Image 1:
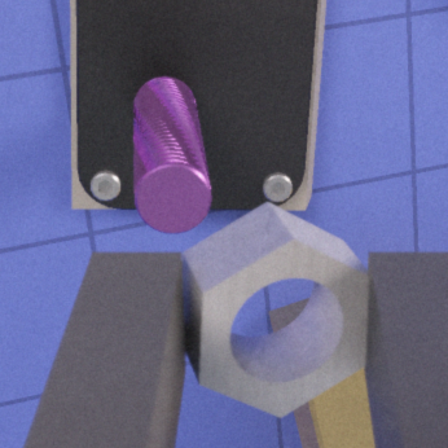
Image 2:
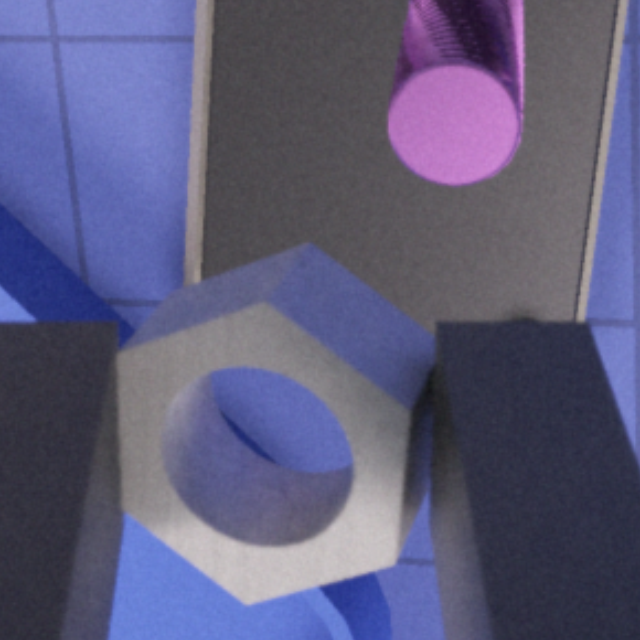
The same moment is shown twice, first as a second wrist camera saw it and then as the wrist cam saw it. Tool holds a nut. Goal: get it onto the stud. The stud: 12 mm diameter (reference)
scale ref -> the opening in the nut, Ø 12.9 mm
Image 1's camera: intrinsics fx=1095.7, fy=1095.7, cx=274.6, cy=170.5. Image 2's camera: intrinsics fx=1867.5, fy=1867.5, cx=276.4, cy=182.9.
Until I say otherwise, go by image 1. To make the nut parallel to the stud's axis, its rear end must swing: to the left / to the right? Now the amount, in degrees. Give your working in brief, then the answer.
Leading end at (261, 288)
10 mm back along its center line: (286, 330)
If it were straight, that would be at (271, 330)
The difference has a component of 15.5 px to the right
At about 9.21 px/mm, that's 15.5 / 9.21 = 1.7 mm
Its rear end leans asin(1.7 / 10) = 10° that way, so its leading end points to the left
Answer: left, 10°
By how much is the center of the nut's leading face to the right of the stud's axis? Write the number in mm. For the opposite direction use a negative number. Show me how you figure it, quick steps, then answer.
Leading end at (261, 288), stud at (173, 200)
Gap along the axis ≈ 39.7 mm
Pushed straight on, it lands at (232, 165)
Its miss has a component of 63.4 px to the right
Scale that way ≈ 6.66 px/mm
Offset = 63.4 / 6.66 = 9.5 mm
Answer: 9.5
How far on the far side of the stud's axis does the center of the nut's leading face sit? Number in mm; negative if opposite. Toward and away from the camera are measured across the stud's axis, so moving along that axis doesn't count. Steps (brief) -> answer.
Image 1: leading end at (261, 288), stud at (173, 200)
Image 2: leading end at (300, 388), stud at (454, 125)
Let g be the gap along the axis, d the offset away from image 1's camera, and s the offset to the right in image 1
s ≈ 9.5 mm
In image 1 it looks 11.2 mm out along the axis: 0.39 g + 0.92 d - 0.07 s = 11.2
In image 2 it looks 18.9 mm out along the axis: 0.34 g - 0.92 d + 0.17 s = 18.9
Solving: g = 39.9 mm, d = -4.0 mm
Answer: -4.0
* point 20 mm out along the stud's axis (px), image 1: (178, 258)
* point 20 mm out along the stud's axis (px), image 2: (445, 215)
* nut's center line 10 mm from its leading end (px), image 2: (256, 457)
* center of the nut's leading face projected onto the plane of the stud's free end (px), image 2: (350, 176)
